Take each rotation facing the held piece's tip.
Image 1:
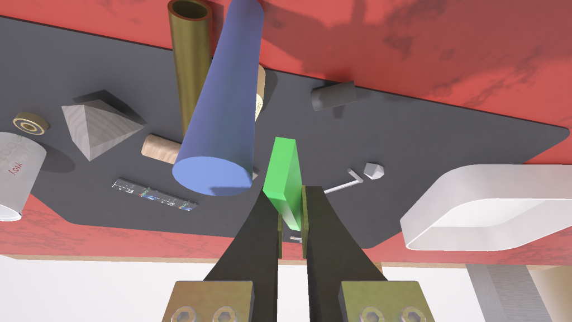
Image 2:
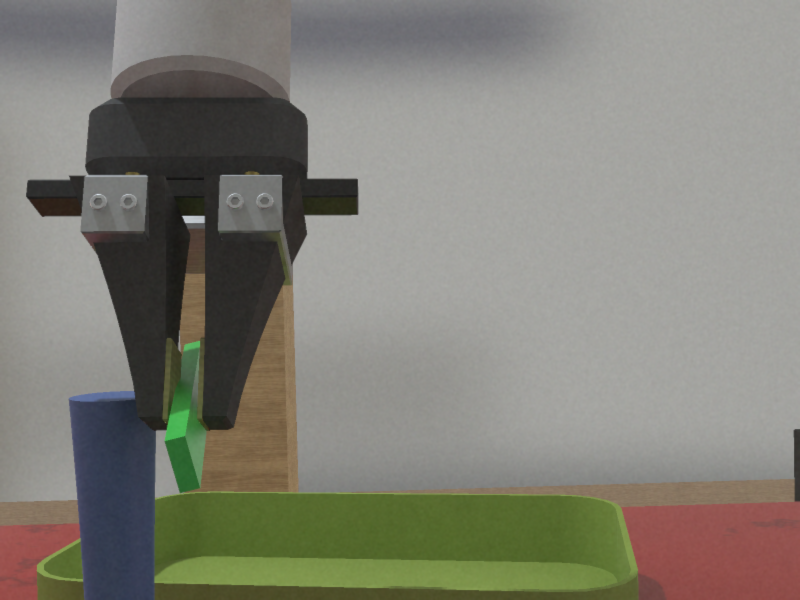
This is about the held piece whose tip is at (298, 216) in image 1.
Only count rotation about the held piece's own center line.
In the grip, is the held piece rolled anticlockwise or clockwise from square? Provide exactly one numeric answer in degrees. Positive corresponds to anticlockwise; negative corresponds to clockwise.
12
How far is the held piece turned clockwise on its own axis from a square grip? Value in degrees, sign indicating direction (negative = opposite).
-12
